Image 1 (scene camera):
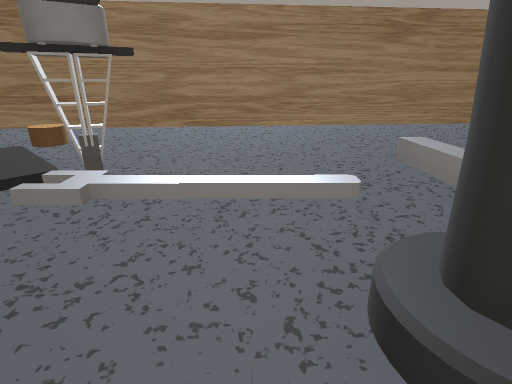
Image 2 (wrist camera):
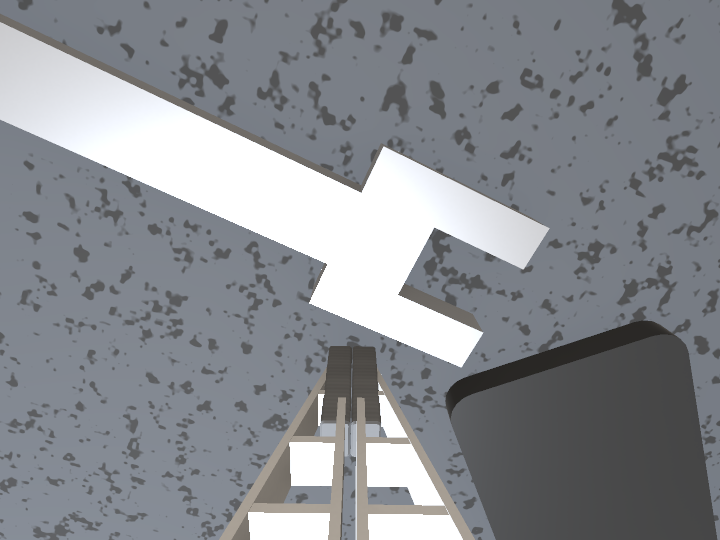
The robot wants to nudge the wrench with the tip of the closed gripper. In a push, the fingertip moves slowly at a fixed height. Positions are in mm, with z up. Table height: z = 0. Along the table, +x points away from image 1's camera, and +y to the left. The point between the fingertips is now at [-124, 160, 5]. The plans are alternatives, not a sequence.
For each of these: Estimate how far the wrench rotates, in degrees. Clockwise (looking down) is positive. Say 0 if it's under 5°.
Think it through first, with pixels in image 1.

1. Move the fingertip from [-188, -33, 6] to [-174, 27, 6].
Center of mass: [181, 186]
Path: [317, 198] to [236, 192]
Looking along the push, its line passes 1 mm left of the center of mass.
That leaves almost no lever to turn it.
Answer: 0

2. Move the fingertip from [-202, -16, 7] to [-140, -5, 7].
Center of mass: [181, 186]
Path: [296, 205] to [274, 177]
Looking along the push, its line passes 78 mm right of the center of mass.
Pushing on the right turns it counterclockwise.
Answer: -15
